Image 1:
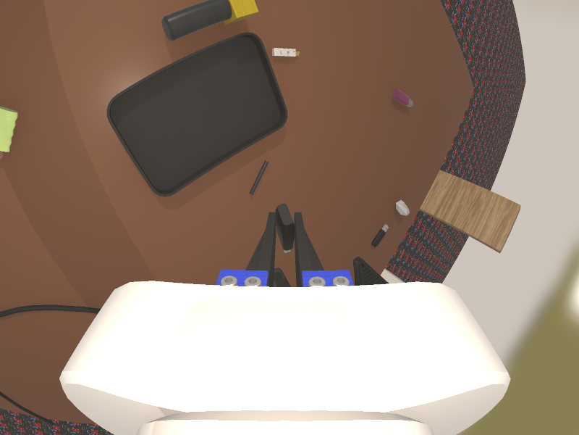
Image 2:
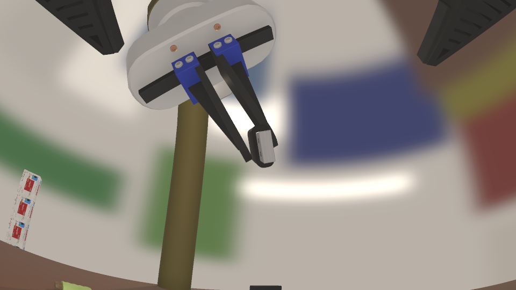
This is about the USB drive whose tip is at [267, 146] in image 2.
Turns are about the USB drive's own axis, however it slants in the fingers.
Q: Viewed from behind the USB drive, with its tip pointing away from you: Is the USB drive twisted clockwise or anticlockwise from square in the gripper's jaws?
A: Anticlockwise
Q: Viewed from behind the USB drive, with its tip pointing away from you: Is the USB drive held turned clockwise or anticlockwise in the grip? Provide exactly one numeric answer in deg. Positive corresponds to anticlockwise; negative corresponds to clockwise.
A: 19
